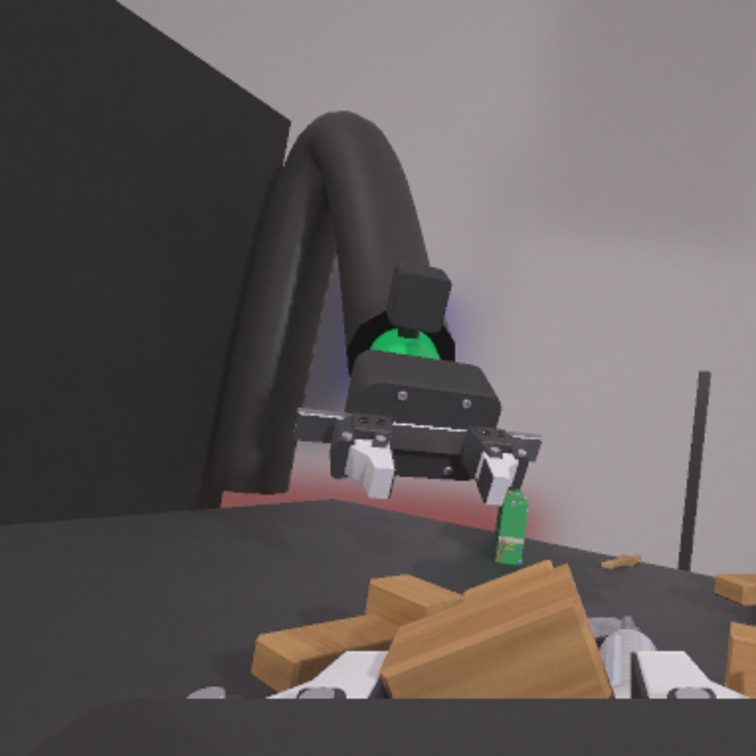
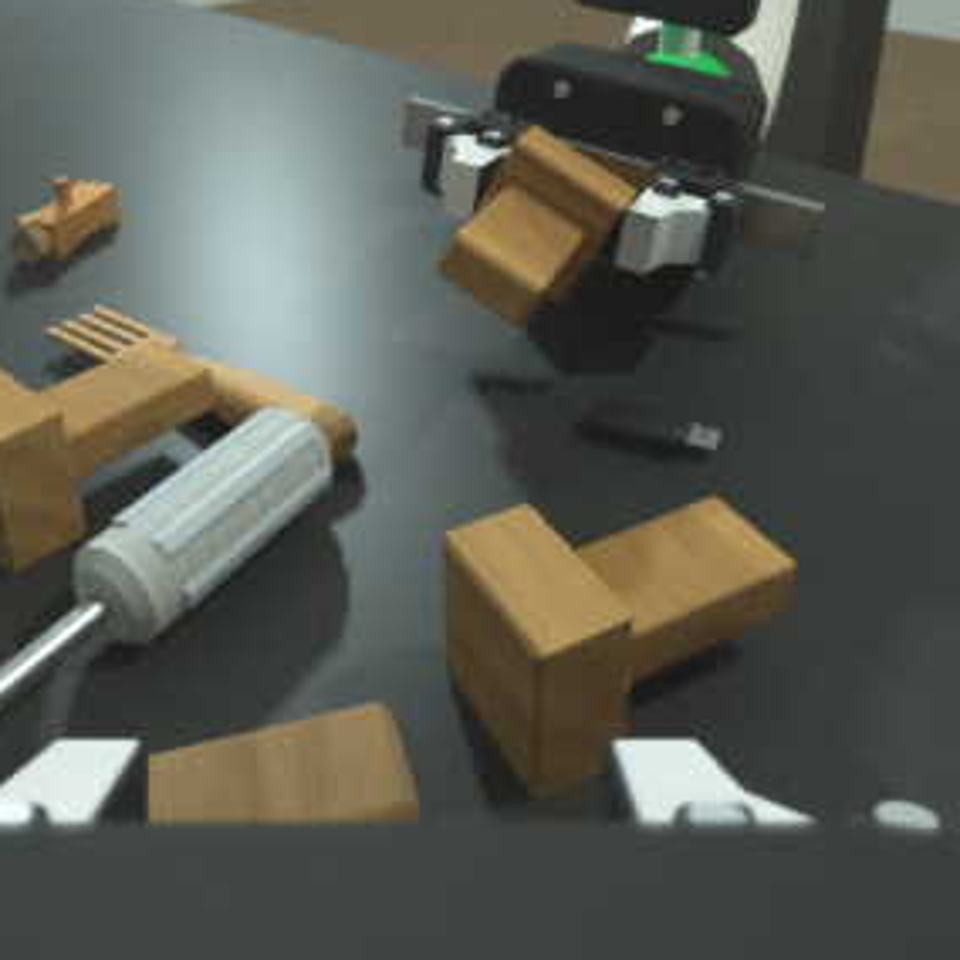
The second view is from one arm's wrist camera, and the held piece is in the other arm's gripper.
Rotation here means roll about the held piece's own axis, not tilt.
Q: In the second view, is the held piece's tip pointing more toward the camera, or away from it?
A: toward
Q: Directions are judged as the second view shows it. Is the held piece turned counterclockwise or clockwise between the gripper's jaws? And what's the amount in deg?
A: clockwise, 19.7°
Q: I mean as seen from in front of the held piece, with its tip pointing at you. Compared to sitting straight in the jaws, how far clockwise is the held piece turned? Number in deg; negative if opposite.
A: 19.7
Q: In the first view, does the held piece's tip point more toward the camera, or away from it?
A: away
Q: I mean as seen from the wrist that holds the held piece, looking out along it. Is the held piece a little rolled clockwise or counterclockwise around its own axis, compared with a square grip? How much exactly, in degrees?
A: counterclockwise, 19.7°
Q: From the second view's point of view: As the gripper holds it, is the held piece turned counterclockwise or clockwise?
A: clockwise
